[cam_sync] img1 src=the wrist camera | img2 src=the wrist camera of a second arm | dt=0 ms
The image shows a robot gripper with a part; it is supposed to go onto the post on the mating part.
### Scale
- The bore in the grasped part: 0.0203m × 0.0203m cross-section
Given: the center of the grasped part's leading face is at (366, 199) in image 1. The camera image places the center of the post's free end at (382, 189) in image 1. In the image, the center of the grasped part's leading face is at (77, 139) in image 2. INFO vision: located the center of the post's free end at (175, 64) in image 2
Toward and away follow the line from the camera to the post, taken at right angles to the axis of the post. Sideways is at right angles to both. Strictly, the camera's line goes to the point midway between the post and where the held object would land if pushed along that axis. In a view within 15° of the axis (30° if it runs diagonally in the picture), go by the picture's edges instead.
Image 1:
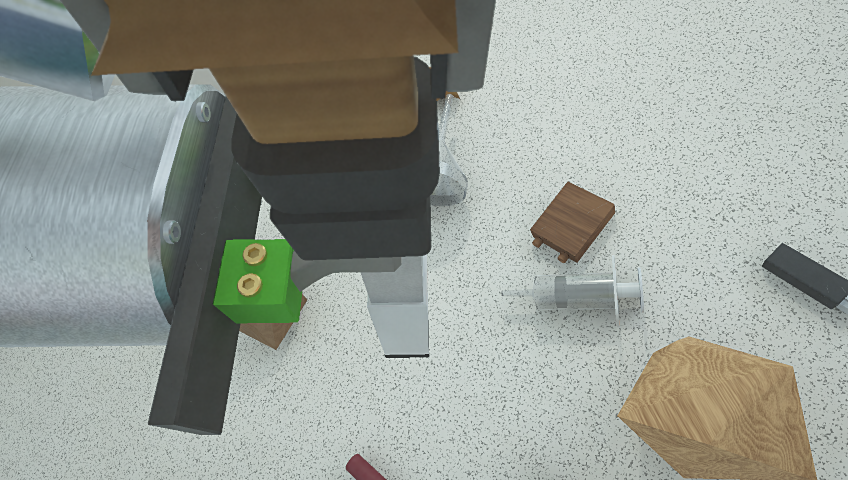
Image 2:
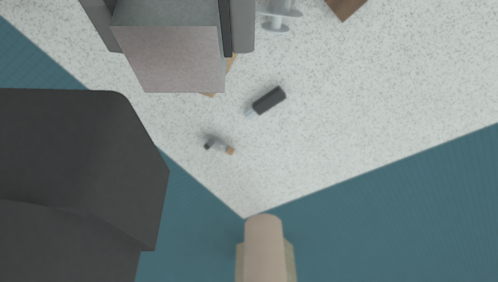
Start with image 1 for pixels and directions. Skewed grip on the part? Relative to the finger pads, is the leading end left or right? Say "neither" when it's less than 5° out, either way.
neither
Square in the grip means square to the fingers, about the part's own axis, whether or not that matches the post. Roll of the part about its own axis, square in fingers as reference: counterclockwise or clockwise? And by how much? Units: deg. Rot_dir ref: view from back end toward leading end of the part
0°
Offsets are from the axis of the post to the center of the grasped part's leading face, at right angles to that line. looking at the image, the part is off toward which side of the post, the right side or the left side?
the left side
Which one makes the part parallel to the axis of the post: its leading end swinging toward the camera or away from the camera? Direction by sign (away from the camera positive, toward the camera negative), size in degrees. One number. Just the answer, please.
-1
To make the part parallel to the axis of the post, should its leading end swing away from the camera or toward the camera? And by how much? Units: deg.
1° toward
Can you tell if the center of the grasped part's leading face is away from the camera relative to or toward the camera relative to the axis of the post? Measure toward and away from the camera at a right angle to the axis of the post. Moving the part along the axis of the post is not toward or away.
Toward
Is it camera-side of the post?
Yes.
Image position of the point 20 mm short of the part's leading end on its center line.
(345, 140)
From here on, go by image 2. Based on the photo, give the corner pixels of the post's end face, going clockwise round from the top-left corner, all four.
(109, 26), (216, 26), (224, 92), (144, 92)
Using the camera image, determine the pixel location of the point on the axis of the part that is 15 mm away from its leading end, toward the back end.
(41, 228)
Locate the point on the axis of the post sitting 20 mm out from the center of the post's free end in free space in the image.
(160, 152)
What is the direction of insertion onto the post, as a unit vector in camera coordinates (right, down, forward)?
[0.00, -0.89, 0.46]
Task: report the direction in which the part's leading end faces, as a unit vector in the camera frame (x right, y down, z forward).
[0.03, -0.86, 0.51]
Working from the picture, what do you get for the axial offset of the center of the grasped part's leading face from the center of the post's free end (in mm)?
17.9
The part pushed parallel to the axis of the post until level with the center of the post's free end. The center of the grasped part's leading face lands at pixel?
(103, 60)
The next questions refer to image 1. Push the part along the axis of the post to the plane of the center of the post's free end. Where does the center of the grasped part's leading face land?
(376, 239)
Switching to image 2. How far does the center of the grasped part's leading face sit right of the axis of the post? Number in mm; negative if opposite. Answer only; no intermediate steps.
-13.2
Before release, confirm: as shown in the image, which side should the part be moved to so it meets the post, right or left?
Right
